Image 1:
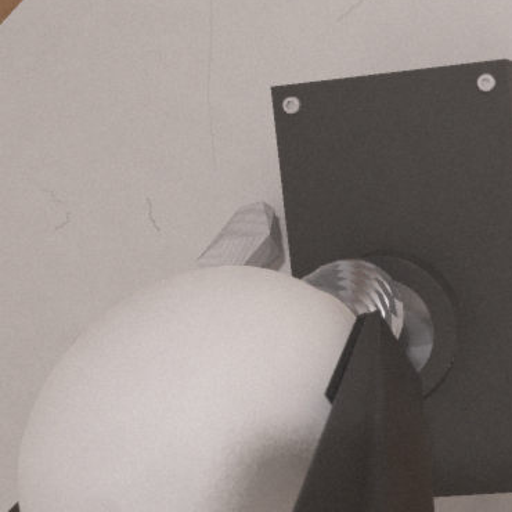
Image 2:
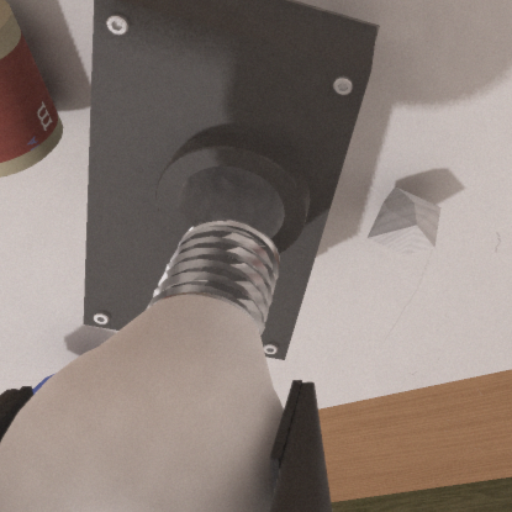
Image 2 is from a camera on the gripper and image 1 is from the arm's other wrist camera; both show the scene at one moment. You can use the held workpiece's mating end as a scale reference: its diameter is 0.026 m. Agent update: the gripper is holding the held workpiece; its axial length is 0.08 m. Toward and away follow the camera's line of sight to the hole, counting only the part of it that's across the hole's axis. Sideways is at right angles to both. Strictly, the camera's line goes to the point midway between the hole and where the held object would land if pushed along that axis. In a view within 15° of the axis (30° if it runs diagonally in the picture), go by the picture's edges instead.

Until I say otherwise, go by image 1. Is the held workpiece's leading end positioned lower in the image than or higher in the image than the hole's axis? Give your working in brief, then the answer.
Leading end at x=353, y=310, hole at x=380, y=332
Gap along the axis ≈ 7.8 mm
Pushed straight in, it lands at x=365, y=300
Its miss has a component of 31.8 px toward the top of the picture
Scale that way ≈ 4.01 px/mm
Offset = 31.8 / 4.01 = 7.9 mm
So: higher

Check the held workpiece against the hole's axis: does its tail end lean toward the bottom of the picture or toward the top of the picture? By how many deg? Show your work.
Leading end at x=353, y=310
50 mm back along its center line: x=237, y=408
If it were straight, that would be at x=237, y=408
The difference has a component of 0.0 px toward the bottom of the picture
At about 6.08 px/mm, that's 0.0 / 6.08 = 0.0 mm
Its tail end leans asin(0.0 / 50) = 0° that way
So: 0 degrees

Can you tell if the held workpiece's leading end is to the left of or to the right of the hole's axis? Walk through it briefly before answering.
Leading end at x=353, y=310, hole at x=380, y=332
Gap along the axis ≈ 7.8 mm
Pushed straight in, it lands at x=365, y=300
Its miss has a component of 14.9 px left
Scale that way ≈ 3.91 px/mm
Offset = 14.9 / 3.91 = 3.8 mm
So: left

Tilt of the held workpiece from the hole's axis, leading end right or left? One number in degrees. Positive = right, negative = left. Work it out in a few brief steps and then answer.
Leading end at x=353, y=310
50 mm back along its center line: x=237, y=408
If it were straight, that would be at x=237, y=408
The difference has a component of 0.0 px left
At about 5.84 px/mm, that's 0.0 / 5.84 = 0.0 mm
Its tail end leans asin(0.0 / 50) = 0° that way
So: 0
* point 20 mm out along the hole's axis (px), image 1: x=349, y=365
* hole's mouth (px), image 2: x=231, y=208
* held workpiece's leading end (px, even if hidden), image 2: x=230, y=255
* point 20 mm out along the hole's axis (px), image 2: x=209, y=263
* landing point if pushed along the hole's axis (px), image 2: x=238, y=234
